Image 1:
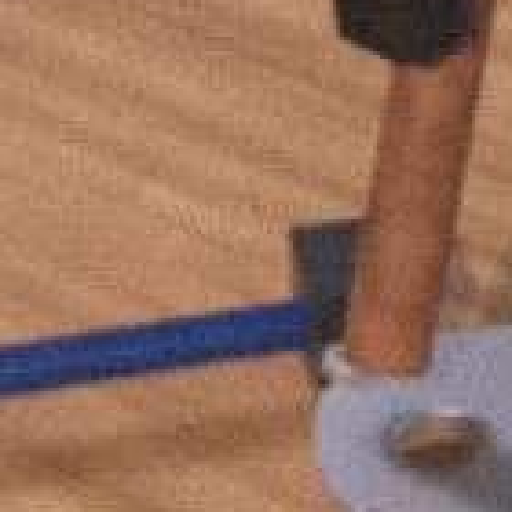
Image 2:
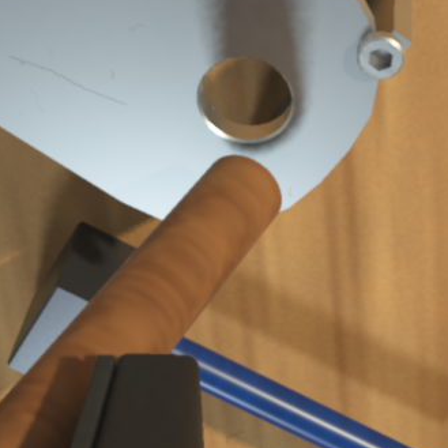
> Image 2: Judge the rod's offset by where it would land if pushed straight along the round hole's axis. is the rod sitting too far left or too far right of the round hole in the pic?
too far right

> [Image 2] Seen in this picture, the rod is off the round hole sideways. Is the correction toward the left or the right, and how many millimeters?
Toward the left, 2.2 mm

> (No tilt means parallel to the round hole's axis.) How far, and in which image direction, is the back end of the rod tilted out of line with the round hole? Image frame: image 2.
19° to the left

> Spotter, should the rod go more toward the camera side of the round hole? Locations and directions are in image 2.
Yes

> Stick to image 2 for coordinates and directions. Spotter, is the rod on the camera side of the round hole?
No

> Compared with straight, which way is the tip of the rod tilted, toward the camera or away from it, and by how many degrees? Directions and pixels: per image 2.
Toward the camera, 6°
